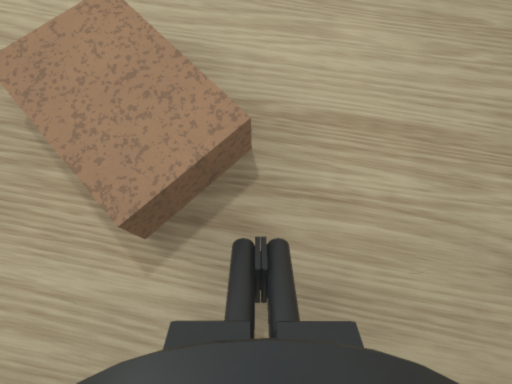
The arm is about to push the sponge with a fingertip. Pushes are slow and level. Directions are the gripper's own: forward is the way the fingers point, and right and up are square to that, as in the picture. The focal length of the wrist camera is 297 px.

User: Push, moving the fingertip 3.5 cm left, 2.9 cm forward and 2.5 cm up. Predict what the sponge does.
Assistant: It slides along with almost no turn.
